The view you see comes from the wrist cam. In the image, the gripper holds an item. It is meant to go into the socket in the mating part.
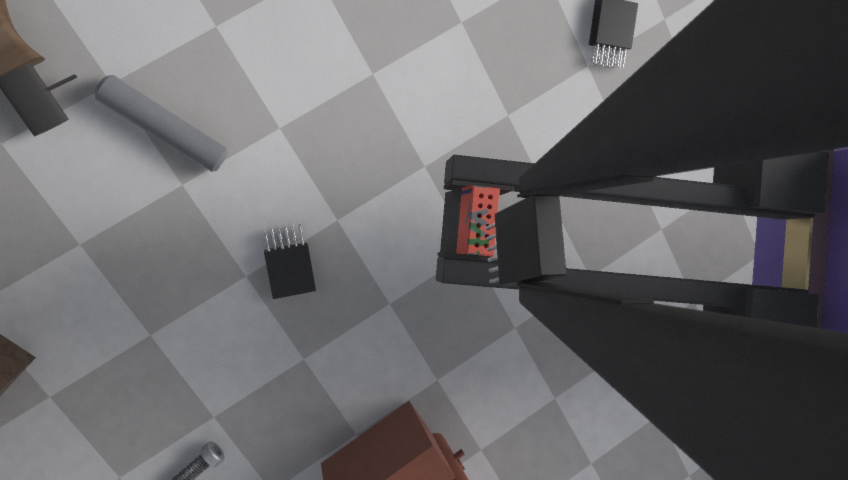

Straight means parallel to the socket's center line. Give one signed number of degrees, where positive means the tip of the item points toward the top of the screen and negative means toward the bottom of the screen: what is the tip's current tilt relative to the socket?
-10

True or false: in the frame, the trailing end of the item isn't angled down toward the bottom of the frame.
True

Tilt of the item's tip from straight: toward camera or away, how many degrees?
Toward, 4°

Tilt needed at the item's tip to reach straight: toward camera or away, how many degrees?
Away, 4°

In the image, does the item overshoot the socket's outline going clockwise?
No.

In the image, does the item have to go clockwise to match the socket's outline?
Yes.

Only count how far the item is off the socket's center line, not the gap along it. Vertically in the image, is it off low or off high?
Low

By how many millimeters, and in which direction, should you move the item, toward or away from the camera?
1.7 mm away from the camera

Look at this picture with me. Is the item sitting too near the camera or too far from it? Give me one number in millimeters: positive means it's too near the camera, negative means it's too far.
+1.7 mm

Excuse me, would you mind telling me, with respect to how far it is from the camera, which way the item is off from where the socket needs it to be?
Too near the camera
